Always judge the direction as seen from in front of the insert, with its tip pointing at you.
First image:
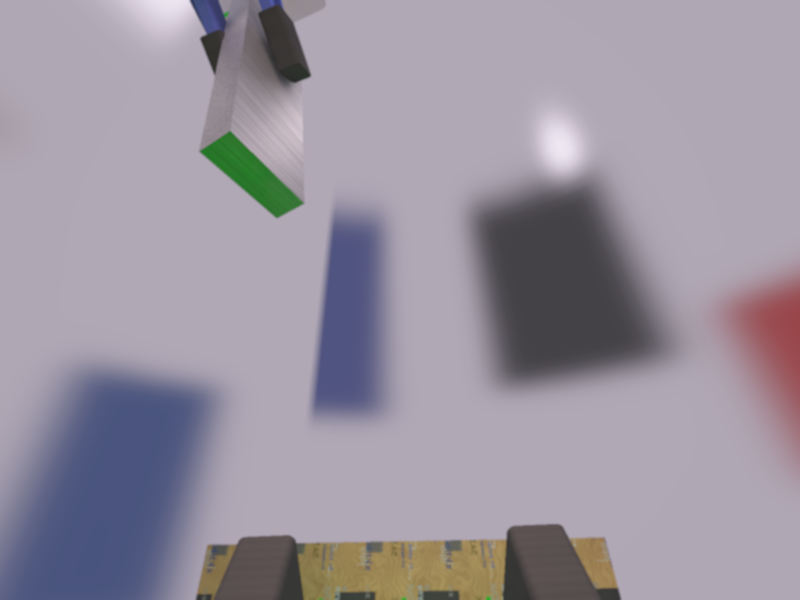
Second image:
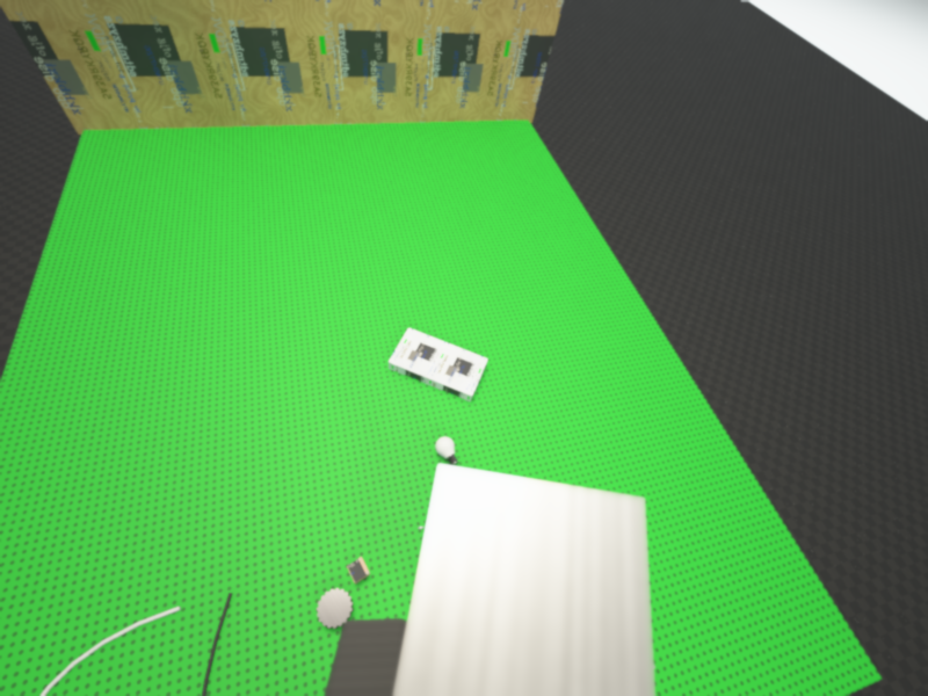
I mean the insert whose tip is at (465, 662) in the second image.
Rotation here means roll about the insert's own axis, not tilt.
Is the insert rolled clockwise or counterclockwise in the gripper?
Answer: counterclockwise
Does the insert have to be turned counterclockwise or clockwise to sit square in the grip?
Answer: clockwise
